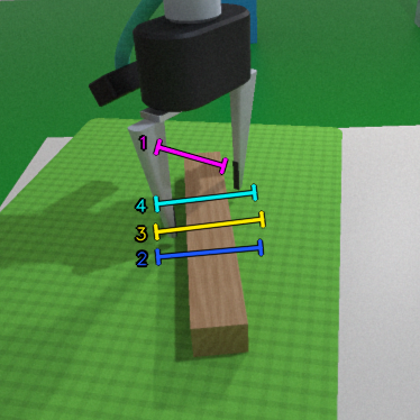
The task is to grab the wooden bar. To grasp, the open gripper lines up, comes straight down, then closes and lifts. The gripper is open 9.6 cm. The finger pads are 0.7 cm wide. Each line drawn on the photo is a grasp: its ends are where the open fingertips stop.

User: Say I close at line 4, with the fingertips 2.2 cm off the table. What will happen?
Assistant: It's held firmly, and lifts cleanly.
